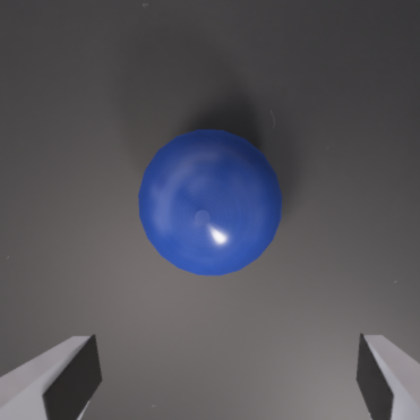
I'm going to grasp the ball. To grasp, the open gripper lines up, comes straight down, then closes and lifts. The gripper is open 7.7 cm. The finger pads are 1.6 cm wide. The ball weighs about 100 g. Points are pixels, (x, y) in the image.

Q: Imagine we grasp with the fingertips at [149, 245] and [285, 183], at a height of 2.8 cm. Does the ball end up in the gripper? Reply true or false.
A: true
